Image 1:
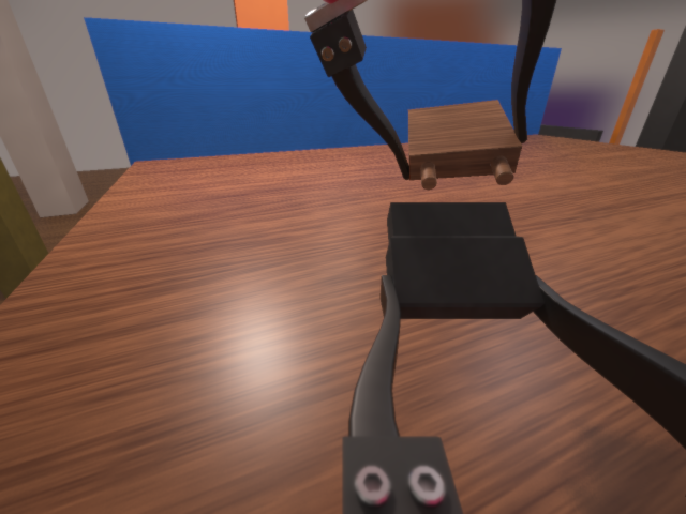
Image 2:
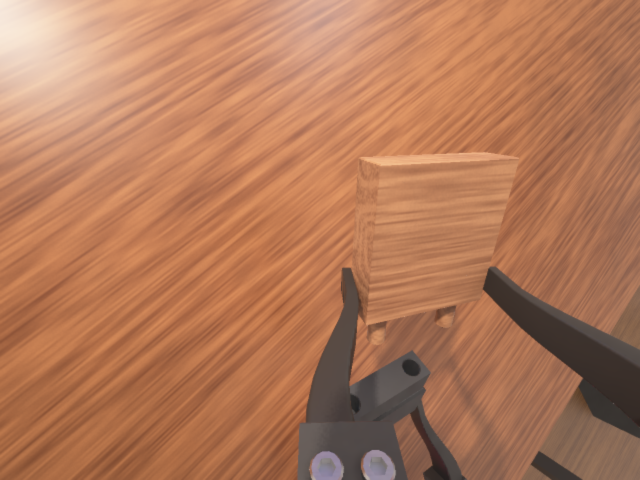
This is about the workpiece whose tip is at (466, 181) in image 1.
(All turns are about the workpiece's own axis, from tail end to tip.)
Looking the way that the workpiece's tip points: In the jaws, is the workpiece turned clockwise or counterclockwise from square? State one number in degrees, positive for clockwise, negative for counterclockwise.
-16
